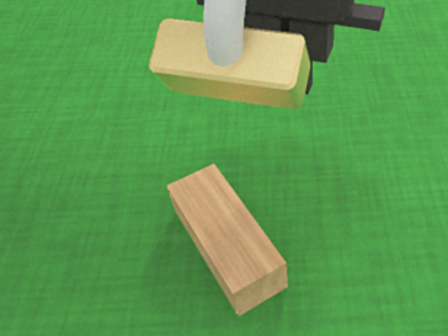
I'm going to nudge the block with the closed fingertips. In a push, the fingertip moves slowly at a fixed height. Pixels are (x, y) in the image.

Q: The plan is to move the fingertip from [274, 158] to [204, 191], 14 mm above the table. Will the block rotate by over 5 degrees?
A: Yes.

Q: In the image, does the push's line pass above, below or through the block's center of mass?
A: Above it

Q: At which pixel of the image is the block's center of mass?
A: [225, 234]

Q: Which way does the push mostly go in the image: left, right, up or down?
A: left
